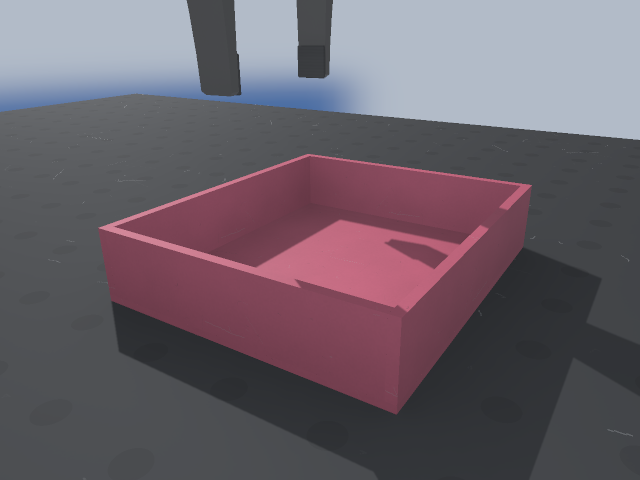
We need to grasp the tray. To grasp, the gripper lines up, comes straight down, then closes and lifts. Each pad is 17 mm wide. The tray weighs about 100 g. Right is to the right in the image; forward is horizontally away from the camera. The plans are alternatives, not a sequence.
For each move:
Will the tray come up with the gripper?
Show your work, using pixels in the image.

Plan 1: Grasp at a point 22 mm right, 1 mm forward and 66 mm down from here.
Open fingertips: (280, 230) and (348, 189)
Their height above the table: 8 mm
Way in: clear.
The fingers overlap it by 23 mm from their tips.
Width at the pads: 3 mm
Once gripped, the pads press on it head-on.
Weight: about 100 g
Center of mass: (336, 251), 82 mm horizontally from the middle of where it's gripped
The pads can hold that.
Answer: Yes.

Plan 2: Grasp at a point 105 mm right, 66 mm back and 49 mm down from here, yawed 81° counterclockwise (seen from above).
Open fingertips: (428, 201) and (614, 238)
Their height above the table: 25 mm
Way in: clear.
The fingers overlap it by 6 mm from their tips.
Width at the pads: 4 mm
Once gripped, the pads press on it head-on.
Weight: about 100 g
Center of mass: (336, 251), 73 mm horizontally from the middle of where it's gripped
The pads can hold that.
Answer: Yes.

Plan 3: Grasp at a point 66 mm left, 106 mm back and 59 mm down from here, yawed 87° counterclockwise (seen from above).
Open fingertips: (13, 265) and (151, 314)
Their height above the table: 15 mm
Way in: clear.
Between the pads: nothing. They close 7 mm to the side of it.
Answer: No.

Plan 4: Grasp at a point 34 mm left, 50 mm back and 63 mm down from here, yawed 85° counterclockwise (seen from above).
Open fingertips: (140, 223) and (264, 256)
Their height above the table: 11 mm
Way in: clear.
The fingers overlap it by 21 mm from their tips.
Width at the pads: 3 mm
Once gripped, the pads press on it head-on.
Weight: about 100 g
Center of mass: (336, 251), 66 mm horizontally from the middle of where it's gripped
The pads can hold that.
Answer: Yes.

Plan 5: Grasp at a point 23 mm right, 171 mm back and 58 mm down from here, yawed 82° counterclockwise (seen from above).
Open fingertips: (212, 347) and (473, 466)
Their height above the table: 16 mm
Way in: clear.
Between the pads: nothing. They close 12 mm to the side of it.
Answer: No.

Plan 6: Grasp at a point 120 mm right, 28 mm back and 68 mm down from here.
Open fingertips: (498, 257) and (525, 206)
Their height above the table: 5 mm
Way in: a finger hits the tray at (514, 203).
Answer: No.
